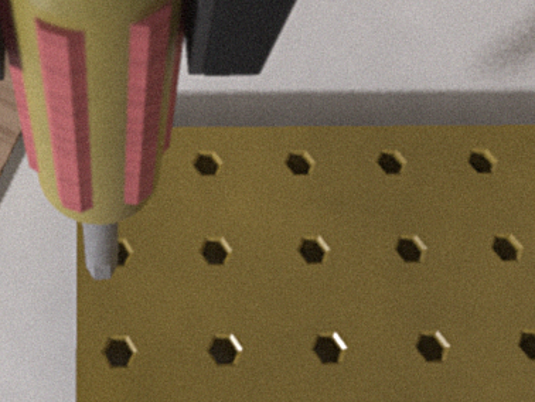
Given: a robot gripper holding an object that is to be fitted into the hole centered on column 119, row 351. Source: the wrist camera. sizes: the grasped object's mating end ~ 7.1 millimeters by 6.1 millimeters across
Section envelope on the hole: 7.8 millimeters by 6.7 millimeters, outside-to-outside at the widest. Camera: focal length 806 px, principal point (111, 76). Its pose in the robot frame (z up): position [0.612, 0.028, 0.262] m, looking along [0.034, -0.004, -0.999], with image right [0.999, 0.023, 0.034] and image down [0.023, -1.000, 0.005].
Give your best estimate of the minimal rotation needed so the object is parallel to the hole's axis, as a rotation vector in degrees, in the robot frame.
[1, 1, -1]
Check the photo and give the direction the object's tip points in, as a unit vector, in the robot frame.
[0.04, -0.54, -0.84]
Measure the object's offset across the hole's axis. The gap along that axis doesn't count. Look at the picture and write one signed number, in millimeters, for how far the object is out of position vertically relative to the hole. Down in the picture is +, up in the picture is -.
-10.2 mm
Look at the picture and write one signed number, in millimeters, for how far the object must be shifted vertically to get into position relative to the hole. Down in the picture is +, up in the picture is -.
+10.2 mm
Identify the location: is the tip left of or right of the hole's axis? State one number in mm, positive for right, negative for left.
-5.1
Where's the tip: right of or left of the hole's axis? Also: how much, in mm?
5.1 mm left
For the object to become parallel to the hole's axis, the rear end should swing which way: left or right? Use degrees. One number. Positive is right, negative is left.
1.5
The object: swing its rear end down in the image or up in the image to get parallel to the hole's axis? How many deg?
0.8 degrees down
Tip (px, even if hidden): (101, 266)
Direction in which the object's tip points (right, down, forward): [0.00, 0.53, 0.85]
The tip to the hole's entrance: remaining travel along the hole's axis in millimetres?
Unclear when looking along the axis: roughly 25 to 48 mm. A look from the side would settle it.
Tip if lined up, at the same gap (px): (125, 312)
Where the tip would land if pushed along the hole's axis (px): (99, 312)
